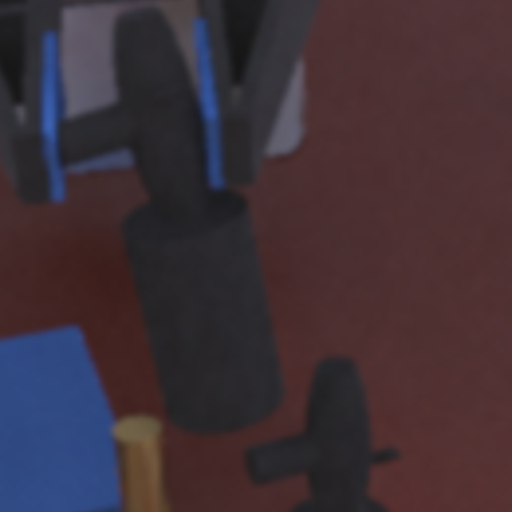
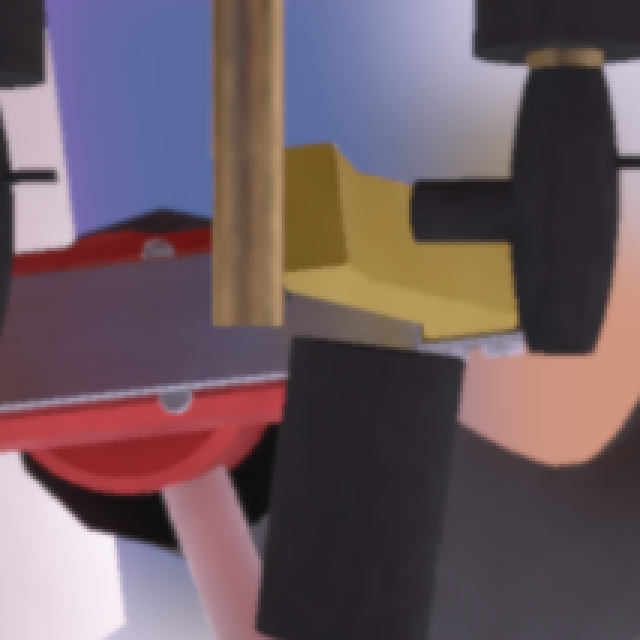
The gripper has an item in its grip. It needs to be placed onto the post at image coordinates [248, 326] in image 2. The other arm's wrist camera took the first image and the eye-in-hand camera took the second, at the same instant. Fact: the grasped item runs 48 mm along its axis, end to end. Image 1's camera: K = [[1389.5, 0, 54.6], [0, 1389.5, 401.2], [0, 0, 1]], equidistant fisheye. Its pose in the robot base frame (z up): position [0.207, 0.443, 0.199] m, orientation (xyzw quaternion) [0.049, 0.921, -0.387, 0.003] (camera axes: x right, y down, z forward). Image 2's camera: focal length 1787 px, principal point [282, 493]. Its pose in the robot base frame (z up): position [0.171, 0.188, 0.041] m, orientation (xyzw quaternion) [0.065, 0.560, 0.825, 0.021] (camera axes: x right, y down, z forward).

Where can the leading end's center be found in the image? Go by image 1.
[226, 403]
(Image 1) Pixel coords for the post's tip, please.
[136, 428]
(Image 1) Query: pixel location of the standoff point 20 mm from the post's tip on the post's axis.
[120, 274]
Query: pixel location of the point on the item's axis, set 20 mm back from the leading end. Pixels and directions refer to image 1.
[192, 250]
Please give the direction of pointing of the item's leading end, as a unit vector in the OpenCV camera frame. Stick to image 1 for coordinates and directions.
[0.24, 0.85, 0.46]
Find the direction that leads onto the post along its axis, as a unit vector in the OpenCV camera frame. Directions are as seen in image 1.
[0.12, 0.87, 0.48]
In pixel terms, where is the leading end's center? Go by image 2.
[379, 346]
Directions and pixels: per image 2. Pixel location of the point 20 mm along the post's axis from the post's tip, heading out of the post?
[249, 564]
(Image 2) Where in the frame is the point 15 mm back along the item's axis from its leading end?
[355, 525]
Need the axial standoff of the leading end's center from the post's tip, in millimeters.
1.6
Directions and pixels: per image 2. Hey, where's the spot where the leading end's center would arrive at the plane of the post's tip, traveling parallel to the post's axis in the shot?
[379, 326]
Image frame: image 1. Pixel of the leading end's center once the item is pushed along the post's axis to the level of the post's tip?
[226, 415]
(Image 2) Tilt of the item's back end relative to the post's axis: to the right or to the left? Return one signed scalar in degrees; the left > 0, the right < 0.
7
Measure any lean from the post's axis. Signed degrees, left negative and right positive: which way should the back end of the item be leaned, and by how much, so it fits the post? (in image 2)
+7°
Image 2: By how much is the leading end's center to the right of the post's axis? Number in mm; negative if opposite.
10.8
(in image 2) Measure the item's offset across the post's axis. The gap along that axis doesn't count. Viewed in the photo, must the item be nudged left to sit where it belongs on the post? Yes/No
Yes
